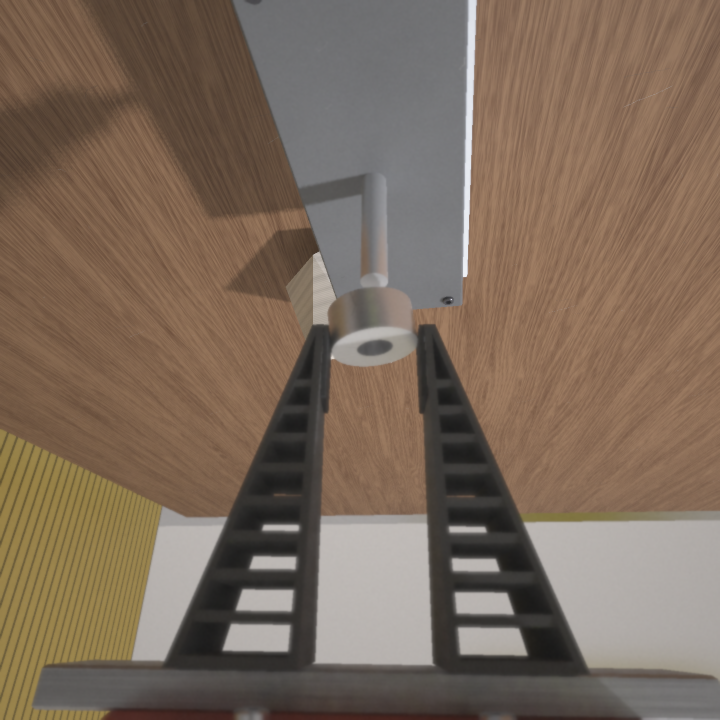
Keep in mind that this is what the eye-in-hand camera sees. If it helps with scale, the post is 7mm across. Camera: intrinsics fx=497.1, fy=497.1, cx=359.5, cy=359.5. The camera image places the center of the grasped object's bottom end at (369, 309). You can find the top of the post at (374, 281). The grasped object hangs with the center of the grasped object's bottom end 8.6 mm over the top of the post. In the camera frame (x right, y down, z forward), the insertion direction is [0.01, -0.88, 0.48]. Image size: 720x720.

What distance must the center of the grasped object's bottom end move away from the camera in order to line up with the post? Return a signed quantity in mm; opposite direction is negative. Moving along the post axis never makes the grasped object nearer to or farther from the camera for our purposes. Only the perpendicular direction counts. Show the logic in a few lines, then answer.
Leading end at (369, 309), post at (374, 281)
Gap along the axis ≈ 8.6 mm
Pushed straight on, it lands at (369, 281)
Its miss has a component of 0.8 px nearer to the camera
Scale that way ≈ 2.46 px/mm
Offset = 0.8 / 2.46 = 0.3 mm
=> 0.3

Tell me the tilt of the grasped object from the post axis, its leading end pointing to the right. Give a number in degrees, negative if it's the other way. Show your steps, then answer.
Leading end at (369, 309)
10 mm back along its center line: (374, 345)
If it were straight, that would be at (369, 344)
The difference has a component of 5.6 px to the right
At about 4.27 px/mm, that's 5.6 / 4.27 = 1.3 mm
Its rear end leans asin(1.3 / 10) = 7° that way, so its leading end points to the left
=> -7

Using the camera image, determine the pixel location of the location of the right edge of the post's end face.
(387, 281)

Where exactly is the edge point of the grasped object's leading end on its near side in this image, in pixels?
(369, 286)

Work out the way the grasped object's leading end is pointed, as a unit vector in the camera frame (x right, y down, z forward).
[-0.12, -0.90, 0.41]

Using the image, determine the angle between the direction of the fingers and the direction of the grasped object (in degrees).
9
